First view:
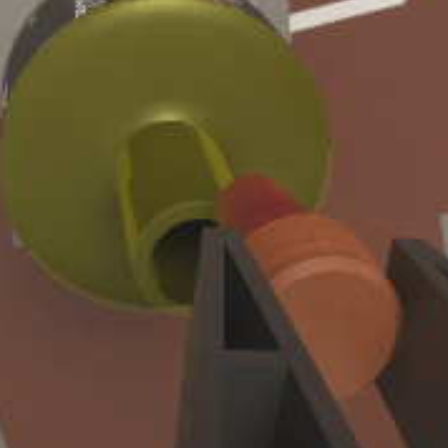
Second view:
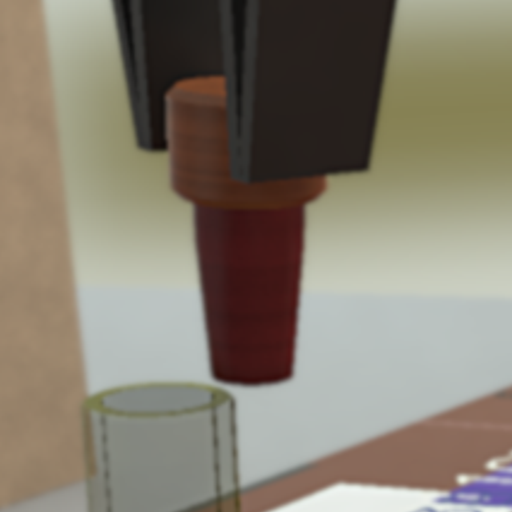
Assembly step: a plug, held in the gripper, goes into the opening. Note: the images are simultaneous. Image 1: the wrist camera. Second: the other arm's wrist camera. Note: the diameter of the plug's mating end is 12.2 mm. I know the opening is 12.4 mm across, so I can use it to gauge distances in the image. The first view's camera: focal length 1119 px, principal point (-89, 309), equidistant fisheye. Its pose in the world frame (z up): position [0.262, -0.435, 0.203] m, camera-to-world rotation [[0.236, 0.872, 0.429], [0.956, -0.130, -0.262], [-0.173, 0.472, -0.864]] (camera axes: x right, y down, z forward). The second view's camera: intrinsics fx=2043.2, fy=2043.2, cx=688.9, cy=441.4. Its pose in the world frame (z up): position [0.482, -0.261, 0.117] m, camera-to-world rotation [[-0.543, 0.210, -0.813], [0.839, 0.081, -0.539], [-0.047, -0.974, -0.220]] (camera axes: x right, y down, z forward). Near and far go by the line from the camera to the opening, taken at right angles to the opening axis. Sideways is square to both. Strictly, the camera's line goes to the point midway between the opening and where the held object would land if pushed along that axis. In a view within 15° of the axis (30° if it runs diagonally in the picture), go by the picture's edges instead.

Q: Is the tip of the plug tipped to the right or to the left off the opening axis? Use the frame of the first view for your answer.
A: left
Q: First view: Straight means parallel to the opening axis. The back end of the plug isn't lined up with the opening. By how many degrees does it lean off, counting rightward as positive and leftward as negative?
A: +3°
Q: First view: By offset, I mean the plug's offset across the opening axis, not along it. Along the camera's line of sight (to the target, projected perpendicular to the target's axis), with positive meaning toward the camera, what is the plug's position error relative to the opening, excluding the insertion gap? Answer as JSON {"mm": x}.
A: {"mm": 5.6}
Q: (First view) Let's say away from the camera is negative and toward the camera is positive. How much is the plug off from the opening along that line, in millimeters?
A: +5.6 mm
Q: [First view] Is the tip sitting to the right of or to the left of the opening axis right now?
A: right
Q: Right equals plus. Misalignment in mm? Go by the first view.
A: 8.9 mm
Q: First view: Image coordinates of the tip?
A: (252, 209)
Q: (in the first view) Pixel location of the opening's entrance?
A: (197, 263)
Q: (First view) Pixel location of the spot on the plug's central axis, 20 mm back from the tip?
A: (292, 281)
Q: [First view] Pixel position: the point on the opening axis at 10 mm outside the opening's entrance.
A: (207, 299)
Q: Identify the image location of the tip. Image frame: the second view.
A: (252, 375)
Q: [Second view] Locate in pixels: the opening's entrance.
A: (158, 398)
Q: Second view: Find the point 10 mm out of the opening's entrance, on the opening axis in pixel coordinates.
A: (153, 311)
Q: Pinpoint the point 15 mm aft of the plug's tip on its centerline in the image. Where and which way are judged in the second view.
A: (250, 245)
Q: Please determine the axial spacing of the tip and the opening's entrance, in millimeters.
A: 2.4
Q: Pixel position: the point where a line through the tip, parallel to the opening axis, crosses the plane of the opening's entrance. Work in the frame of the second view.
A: (253, 395)
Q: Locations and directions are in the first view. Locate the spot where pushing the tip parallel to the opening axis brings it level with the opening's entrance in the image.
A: (248, 201)
